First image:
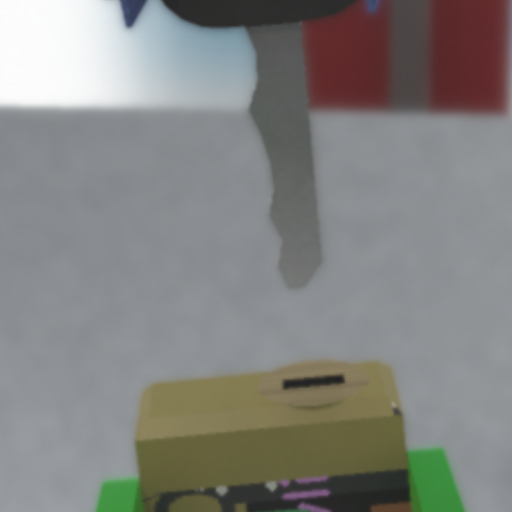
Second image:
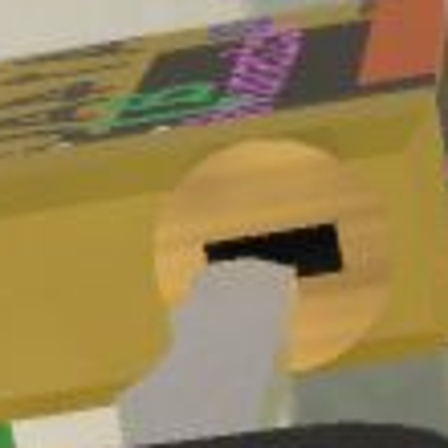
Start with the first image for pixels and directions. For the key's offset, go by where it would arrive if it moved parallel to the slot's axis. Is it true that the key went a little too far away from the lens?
Yes

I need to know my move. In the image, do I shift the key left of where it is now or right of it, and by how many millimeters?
Right of it, 0.9 mm
